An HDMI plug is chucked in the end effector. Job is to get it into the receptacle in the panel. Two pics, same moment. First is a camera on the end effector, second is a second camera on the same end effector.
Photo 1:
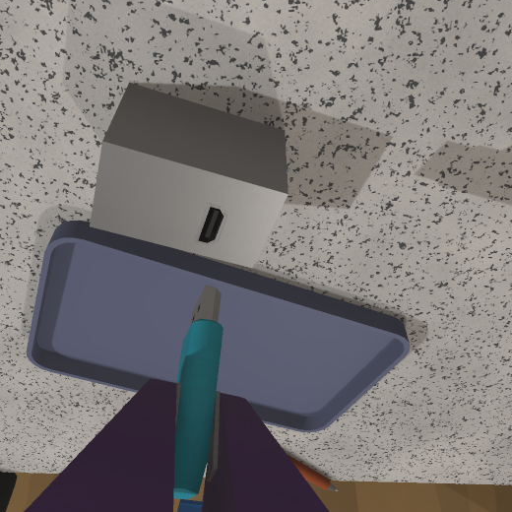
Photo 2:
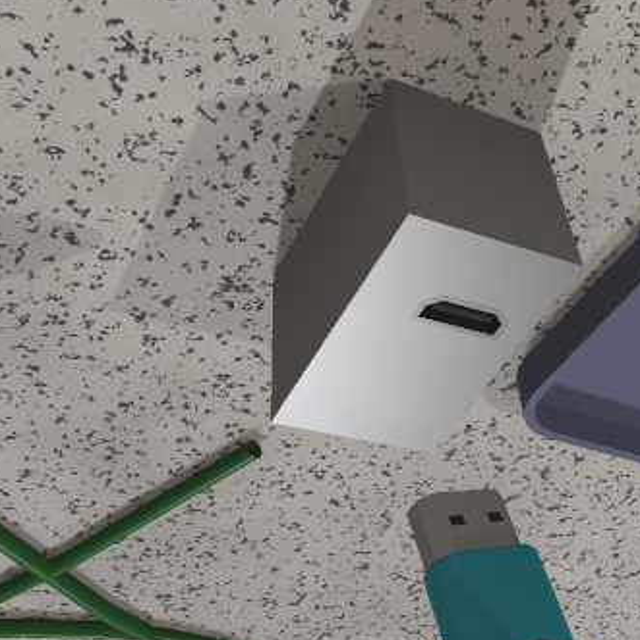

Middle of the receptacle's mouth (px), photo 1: (211, 226)
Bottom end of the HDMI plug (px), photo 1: (207, 299)
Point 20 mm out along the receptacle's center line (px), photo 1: (205, 273)
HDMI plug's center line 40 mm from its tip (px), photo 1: (182, 476)
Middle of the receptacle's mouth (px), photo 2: (463, 316)
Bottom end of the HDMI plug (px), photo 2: (457, 499)
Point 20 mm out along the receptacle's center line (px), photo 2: (481, 417)
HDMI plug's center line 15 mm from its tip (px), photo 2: (496, 606)
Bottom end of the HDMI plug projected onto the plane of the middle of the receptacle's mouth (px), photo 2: (429, 307)
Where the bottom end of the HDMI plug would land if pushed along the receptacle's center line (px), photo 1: (217, 210)
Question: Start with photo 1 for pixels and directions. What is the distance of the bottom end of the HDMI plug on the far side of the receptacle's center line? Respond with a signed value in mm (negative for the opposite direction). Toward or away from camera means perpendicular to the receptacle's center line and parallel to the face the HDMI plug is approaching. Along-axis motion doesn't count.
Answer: -6.1
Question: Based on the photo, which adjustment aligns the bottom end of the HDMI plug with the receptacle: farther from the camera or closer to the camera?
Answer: Farther
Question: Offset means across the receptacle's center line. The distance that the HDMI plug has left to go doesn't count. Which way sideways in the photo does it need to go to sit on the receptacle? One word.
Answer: left
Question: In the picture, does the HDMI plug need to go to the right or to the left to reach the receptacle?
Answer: It needs to go to the left.
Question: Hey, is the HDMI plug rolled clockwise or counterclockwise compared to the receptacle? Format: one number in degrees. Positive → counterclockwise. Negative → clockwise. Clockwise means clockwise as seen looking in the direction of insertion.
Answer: +0.6
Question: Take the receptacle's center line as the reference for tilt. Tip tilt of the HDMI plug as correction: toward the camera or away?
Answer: As correction, the tip should be tilted 12.5° away from the camera.
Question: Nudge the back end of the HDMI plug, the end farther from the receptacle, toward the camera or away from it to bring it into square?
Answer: Toward the camera
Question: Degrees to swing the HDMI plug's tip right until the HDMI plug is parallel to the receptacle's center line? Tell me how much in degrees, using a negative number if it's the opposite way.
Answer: -1.4
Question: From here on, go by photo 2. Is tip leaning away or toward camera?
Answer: toward
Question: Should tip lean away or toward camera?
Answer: away
